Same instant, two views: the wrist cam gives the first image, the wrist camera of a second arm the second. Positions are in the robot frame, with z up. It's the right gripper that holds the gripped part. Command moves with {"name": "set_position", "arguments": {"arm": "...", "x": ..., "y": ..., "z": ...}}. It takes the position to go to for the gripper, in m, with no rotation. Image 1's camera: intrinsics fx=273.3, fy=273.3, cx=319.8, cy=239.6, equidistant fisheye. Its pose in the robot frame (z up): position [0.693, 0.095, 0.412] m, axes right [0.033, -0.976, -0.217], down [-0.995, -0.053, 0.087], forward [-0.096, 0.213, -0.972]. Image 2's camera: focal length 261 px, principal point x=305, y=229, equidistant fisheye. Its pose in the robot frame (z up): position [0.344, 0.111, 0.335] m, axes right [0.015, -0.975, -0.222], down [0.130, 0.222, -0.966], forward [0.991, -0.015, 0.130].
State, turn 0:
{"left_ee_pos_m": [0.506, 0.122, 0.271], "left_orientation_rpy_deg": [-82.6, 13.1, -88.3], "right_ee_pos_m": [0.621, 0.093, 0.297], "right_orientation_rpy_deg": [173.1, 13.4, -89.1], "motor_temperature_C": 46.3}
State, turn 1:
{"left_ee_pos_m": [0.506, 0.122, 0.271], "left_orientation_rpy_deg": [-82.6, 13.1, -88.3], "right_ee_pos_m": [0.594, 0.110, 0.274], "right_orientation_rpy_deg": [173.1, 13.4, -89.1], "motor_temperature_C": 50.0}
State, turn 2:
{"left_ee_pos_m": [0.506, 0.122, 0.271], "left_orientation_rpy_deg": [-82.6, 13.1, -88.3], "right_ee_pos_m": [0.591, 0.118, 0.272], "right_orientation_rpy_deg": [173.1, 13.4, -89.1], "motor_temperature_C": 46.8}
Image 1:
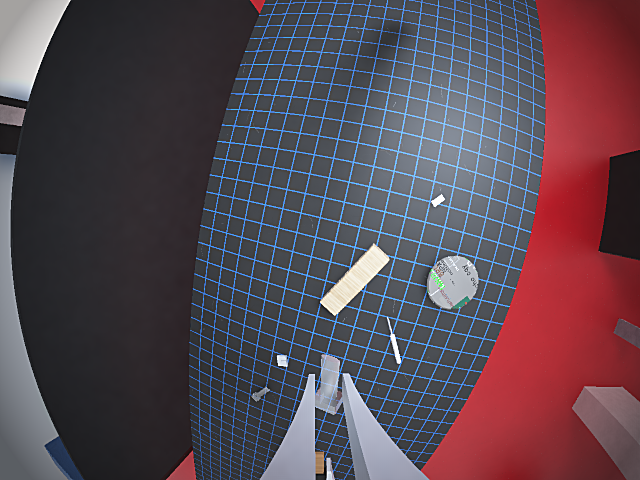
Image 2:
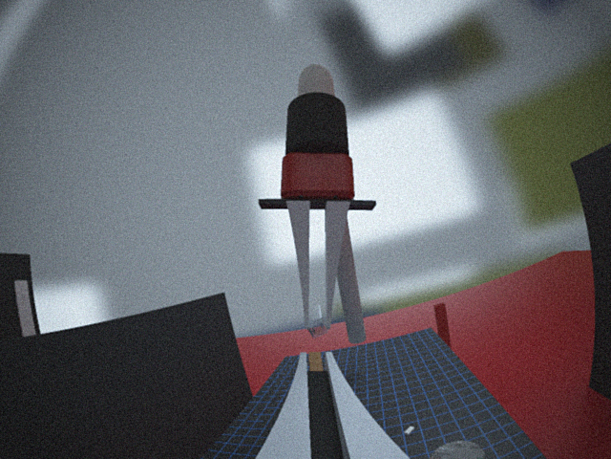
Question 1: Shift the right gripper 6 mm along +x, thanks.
{"name": "set_position", "arguments": {"arm": "right", "x": 0.597, "y": 0.118, "z": 0.272}}

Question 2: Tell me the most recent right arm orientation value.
[173.1, 13.4, -89.1]
